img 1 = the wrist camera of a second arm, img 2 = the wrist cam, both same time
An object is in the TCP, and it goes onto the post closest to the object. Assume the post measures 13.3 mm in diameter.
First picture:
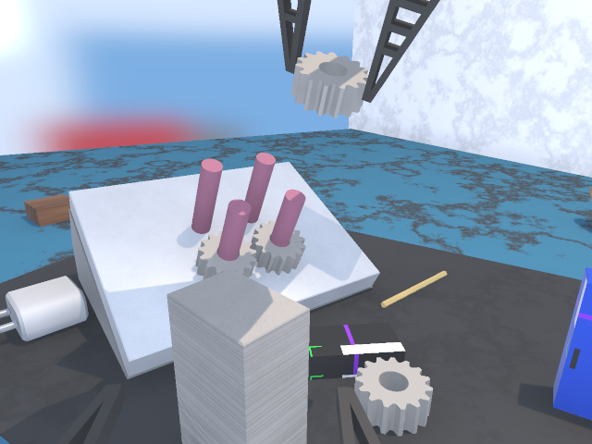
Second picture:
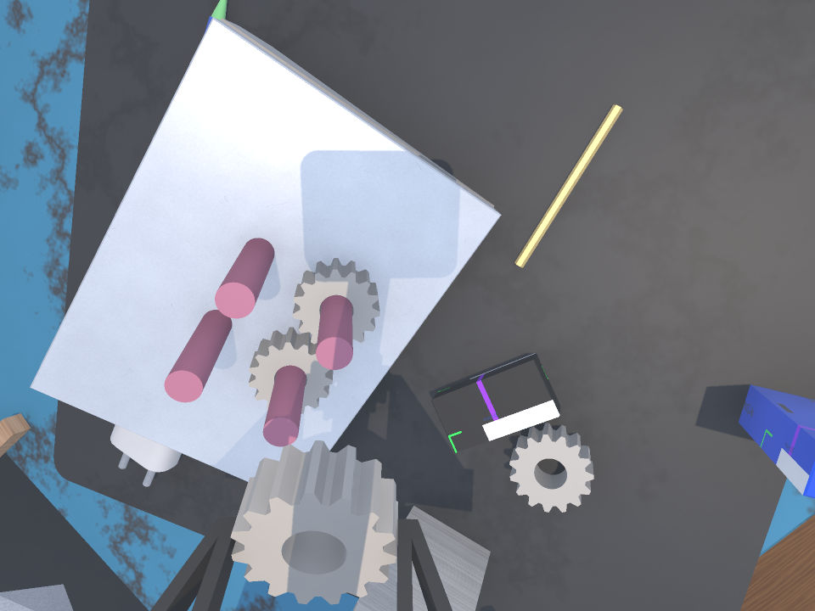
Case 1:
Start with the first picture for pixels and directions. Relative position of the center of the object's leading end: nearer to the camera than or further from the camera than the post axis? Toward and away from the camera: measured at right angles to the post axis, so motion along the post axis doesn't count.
nearer
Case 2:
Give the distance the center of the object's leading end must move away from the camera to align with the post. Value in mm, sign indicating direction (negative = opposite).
+3.4
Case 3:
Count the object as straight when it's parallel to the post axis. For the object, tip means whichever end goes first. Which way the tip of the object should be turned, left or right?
It should be turned to the left.
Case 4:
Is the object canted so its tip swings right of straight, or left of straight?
Right
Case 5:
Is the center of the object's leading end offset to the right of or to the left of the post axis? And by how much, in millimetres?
2.2 mm left
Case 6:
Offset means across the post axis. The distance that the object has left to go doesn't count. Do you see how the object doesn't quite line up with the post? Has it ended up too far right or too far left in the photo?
It's ended up too far left.
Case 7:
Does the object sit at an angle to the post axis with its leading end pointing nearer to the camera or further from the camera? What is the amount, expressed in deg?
4° further
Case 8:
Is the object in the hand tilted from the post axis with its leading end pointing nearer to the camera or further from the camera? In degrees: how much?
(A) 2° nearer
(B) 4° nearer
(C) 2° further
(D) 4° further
D
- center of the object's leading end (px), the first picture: [326, 97]
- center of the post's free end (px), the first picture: [295, 196]
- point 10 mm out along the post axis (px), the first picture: [300, 184]
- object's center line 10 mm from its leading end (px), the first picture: [330, 79]
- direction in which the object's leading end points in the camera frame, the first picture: [-0.15, 0.69, 0.71]
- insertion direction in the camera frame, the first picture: [-0.27, 0.71, 0.65]
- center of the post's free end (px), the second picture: [334, 353]
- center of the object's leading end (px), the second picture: [323, 497]
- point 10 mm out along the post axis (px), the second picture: [333, 367]
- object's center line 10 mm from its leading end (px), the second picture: [317, 531]
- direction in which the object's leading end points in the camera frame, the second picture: [0.00, -0.48, 0.88]
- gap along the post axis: 69.2 mm
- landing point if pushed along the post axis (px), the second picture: [331, 363]
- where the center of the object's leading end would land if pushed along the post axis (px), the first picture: [291, 198]
